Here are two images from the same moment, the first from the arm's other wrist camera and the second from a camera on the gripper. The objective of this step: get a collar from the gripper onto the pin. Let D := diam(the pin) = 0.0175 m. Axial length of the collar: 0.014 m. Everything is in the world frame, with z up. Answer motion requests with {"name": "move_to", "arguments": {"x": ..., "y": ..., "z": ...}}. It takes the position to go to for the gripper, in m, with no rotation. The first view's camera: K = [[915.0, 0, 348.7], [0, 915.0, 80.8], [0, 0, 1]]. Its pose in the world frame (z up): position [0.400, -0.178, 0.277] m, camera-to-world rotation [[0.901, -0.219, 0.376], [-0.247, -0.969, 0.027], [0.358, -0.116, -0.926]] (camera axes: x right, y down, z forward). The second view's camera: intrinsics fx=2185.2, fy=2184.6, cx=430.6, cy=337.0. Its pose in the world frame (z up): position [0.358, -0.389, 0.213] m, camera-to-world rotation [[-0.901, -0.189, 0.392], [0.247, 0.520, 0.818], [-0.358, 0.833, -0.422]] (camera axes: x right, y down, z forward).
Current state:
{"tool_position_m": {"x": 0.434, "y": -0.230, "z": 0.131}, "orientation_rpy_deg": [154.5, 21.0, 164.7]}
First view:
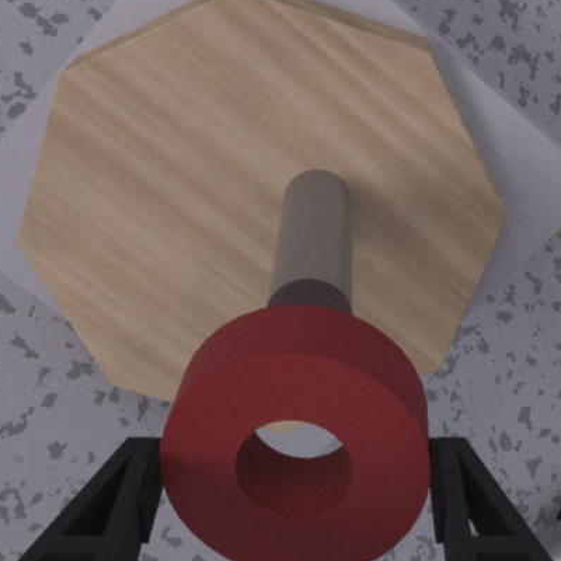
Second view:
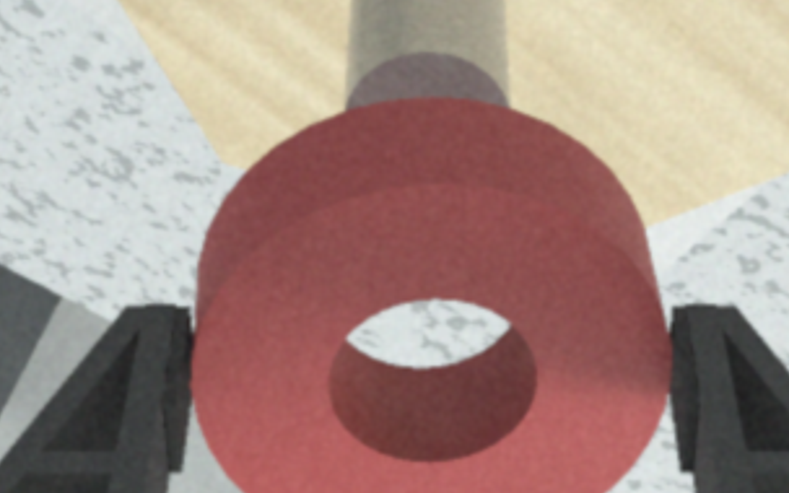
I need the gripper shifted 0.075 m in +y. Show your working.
Now at {"x": 0.434, "y": -0.230, "z": 0.131}
Move by {"x": 0.000, "y": 0.075, "z": 0.000}
x: 0.434 + 0.000 = 0.434
y: -0.230 + 0.075 = -0.155
z: 0.131 + 0.000 = 0.131
Answer: {"name": "move_to", "arguments": {"x": 0.434, "y": -0.155, "z": 0.131}}
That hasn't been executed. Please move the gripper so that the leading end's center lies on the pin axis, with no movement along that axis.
{"name": "move_to", "arguments": {"x": 0.434, "y": -0.230, "z": 0.131}}
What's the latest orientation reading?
[154.5, 21.0, 164.7]
